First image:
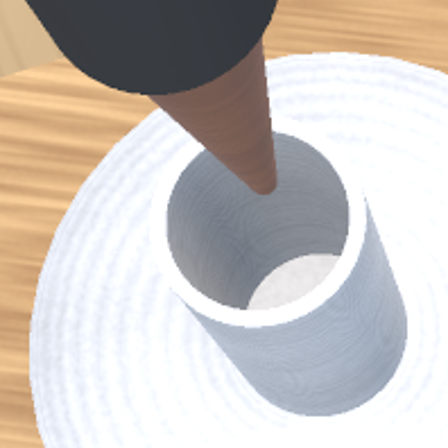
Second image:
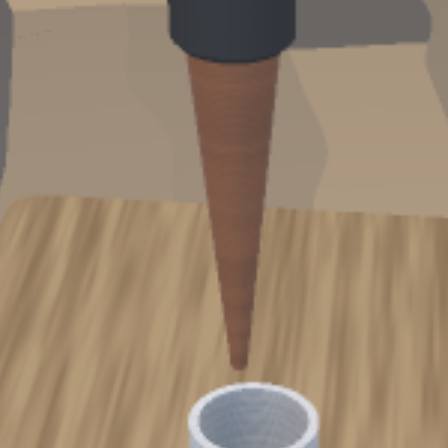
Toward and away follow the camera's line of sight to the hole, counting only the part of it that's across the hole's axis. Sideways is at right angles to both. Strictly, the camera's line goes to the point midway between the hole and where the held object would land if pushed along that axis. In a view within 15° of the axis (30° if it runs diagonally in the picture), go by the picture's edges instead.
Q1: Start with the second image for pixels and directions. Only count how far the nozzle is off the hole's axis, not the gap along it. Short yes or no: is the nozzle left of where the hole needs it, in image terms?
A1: Yes
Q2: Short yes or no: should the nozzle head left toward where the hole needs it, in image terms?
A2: No
